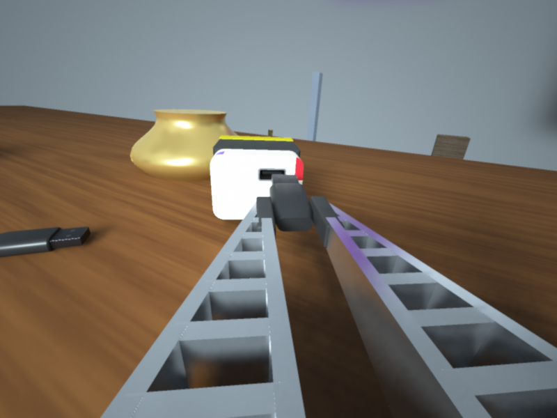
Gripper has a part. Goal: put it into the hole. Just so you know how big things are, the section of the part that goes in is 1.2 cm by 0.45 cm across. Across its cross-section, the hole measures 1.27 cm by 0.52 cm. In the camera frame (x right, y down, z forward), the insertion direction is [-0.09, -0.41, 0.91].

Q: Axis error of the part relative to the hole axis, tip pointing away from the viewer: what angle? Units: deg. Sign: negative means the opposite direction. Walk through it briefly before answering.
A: Tip at (283, 178)
30 mm back along its center line: (292, 212)
If it were straight, that would be at (292, 202)
The difference has a component of 10.7 px away from the viewer
At about 2.37 px/mm, that's 10.7 / 2.37 = 4.5 mm
Its tail end leans asin(4.5 / 30) = 9° that way, so its tip points toward the viewer
=> -9

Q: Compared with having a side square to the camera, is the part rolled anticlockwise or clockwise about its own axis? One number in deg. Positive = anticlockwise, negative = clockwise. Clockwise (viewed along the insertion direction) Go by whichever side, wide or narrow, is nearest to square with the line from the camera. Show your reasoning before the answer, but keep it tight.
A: Across its tip, its midline runs from (271, 178) to (295, 178)
Square to the camera, that would run from (271, 181) to (295, 175)
So it's rolled about 16° clockwise
=> -16

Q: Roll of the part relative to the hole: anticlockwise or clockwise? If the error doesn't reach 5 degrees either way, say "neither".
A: neither

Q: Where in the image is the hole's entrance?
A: (272, 174)

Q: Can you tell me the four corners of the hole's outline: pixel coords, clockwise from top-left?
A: (259, 169), (284, 170), (284, 180), (259, 179)

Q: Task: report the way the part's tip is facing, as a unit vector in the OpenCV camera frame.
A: [-0.09, -0.55, 0.83]

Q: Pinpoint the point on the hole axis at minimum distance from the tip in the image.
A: (272, 178)

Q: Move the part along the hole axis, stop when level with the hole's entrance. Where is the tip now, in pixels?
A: (282, 175)

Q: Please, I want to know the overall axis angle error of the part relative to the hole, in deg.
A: 9 degrees
